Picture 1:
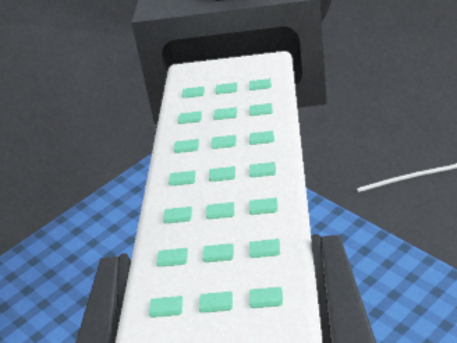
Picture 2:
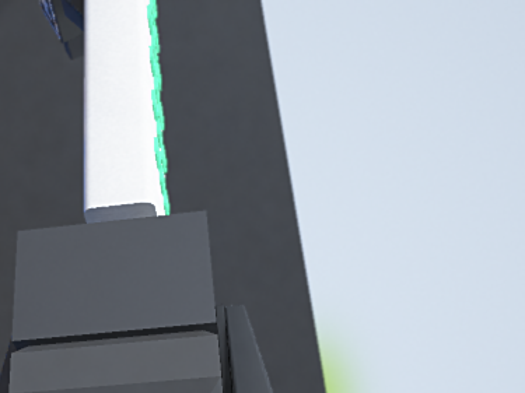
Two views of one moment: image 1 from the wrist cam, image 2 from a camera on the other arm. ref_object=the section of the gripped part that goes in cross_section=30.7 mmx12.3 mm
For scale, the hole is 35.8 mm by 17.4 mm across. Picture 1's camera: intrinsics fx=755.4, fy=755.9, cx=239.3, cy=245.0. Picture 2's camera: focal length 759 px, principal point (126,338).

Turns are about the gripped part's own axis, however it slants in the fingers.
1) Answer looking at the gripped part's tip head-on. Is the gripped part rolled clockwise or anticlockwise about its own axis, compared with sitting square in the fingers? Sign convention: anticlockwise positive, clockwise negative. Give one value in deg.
0
